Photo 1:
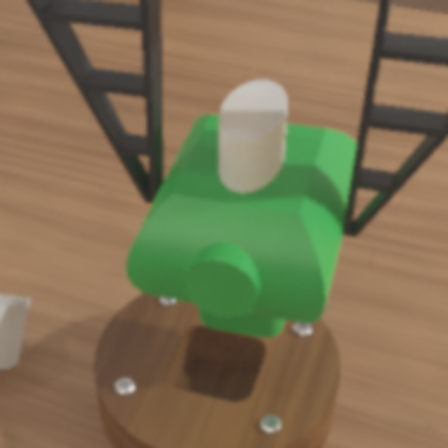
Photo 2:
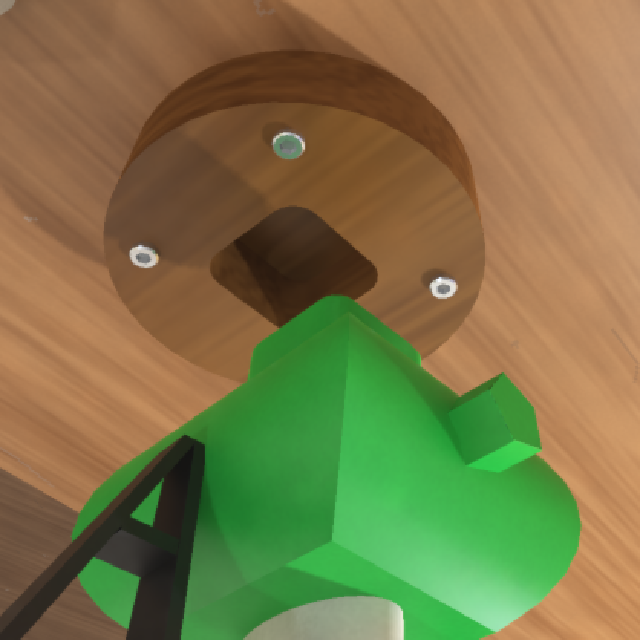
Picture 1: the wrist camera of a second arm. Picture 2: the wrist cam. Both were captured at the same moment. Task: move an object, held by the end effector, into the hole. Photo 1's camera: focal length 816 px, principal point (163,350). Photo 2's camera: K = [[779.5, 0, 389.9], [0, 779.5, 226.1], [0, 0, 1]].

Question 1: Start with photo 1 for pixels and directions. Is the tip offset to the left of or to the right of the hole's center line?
right
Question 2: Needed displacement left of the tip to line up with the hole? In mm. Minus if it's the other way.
8.2
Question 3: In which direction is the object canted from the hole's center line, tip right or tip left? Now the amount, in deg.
0.7° right
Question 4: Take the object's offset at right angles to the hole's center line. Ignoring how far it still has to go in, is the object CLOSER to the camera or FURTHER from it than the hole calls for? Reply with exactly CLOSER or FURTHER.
FURTHER
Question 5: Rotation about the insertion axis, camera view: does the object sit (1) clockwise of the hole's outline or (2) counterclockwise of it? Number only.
2
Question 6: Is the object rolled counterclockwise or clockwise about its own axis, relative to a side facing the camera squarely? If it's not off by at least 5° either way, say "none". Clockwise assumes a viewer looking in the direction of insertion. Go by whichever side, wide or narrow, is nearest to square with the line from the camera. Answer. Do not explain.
clockwise
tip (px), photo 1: (246,305)
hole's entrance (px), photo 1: (216,362)
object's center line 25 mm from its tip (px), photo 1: (249,236)
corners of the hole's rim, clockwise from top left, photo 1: (188,321), (271,340), (247,406), (159,384)
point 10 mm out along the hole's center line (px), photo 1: (216,339)
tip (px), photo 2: (337,352)
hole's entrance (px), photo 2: (294,272)
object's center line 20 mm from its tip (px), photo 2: (330,447)
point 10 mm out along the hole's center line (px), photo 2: (289,308)
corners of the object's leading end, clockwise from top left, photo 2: (248,350), (337,287), (424,355), (336,409)
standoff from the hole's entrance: 19.8 mm
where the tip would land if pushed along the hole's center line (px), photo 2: (340,277)
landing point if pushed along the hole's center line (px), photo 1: (244,352)
